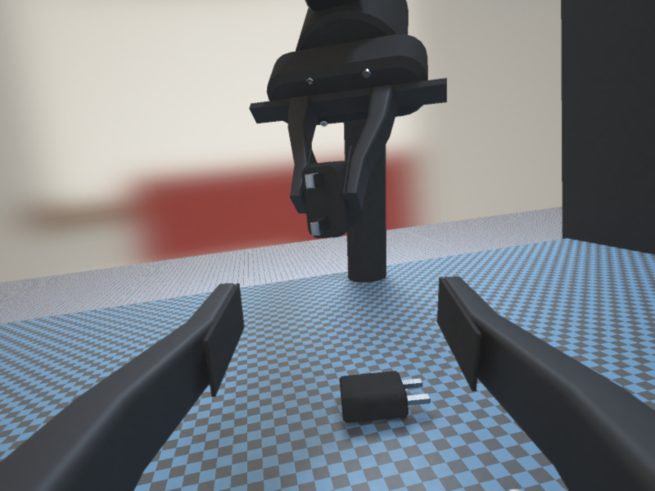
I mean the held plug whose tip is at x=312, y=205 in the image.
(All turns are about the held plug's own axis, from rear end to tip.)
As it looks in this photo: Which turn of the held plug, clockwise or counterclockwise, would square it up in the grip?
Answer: clockwise
